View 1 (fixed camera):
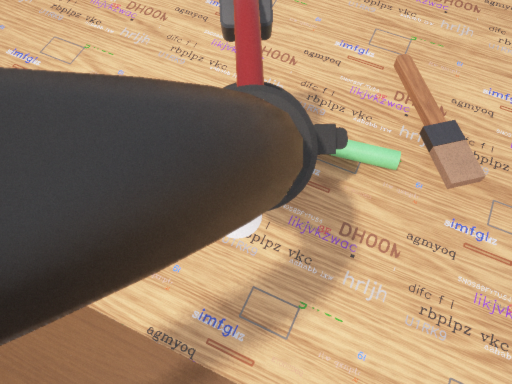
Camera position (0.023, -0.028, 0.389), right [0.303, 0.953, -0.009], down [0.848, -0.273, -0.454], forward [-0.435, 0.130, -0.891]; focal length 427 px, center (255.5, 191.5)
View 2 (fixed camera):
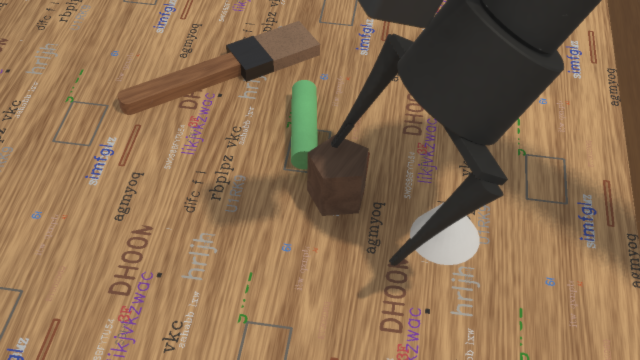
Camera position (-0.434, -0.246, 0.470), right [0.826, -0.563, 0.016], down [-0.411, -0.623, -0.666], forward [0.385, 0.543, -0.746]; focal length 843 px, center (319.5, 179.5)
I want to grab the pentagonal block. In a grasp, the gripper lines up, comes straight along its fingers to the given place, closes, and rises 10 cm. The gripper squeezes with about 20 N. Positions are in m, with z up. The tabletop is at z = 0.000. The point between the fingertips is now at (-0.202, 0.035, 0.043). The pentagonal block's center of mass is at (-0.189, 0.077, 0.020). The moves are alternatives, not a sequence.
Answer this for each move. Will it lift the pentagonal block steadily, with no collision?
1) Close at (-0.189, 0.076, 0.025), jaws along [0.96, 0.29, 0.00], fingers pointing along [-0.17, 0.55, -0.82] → Yes
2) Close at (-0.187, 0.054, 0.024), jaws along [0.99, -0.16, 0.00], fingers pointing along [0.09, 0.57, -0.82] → No
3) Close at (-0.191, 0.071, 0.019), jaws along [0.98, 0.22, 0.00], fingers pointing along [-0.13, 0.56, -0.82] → Yes
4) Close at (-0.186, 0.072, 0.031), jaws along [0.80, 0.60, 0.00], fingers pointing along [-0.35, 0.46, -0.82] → Yes
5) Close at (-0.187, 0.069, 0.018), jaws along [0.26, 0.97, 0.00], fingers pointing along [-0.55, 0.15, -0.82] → Yes
